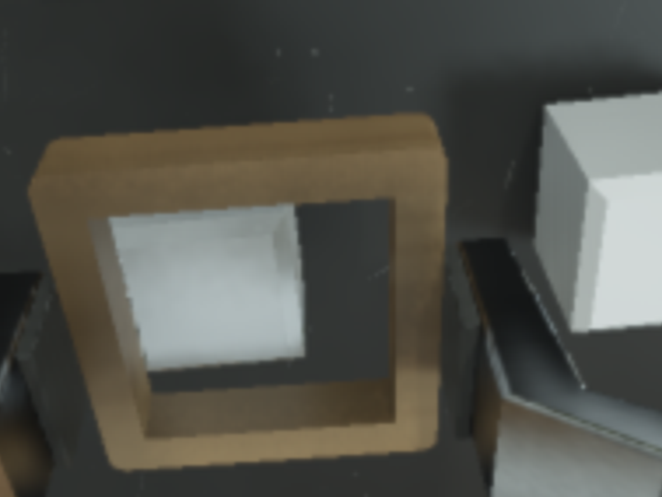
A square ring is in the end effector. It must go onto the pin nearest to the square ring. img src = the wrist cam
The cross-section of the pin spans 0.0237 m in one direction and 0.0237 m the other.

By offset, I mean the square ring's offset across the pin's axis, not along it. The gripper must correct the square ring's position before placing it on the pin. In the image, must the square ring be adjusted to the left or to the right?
To the left
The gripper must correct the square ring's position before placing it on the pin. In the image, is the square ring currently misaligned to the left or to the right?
To the right
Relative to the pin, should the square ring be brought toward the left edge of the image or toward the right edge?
It should be brought toward the left edge.
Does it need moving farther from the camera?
Yes.
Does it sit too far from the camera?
No.
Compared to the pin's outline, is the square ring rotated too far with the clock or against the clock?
with
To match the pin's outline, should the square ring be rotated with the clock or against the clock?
against
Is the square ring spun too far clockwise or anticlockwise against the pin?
clockwise
